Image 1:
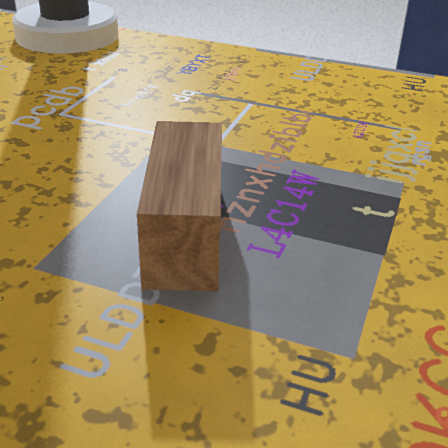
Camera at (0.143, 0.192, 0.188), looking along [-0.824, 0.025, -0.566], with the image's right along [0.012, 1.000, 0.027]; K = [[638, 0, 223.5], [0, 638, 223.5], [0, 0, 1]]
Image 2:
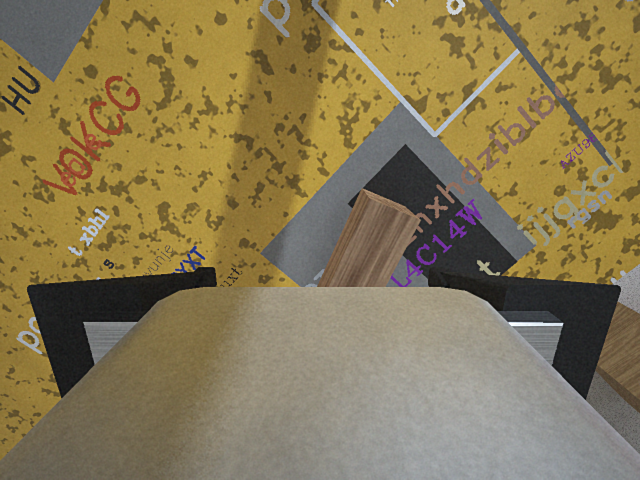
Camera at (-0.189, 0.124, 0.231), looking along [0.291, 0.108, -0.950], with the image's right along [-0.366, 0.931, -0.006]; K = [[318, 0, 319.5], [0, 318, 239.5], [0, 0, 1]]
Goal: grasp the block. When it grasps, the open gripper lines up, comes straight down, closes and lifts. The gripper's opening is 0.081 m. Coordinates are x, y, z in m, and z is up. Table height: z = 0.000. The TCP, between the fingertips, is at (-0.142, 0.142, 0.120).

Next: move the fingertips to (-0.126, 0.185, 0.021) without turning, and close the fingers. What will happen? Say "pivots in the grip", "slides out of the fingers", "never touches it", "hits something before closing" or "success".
success

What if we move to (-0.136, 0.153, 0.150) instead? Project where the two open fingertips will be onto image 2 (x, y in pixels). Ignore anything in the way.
(212, 348) and (482, 348)

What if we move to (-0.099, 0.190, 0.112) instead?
(296, 384) and (472, 384)
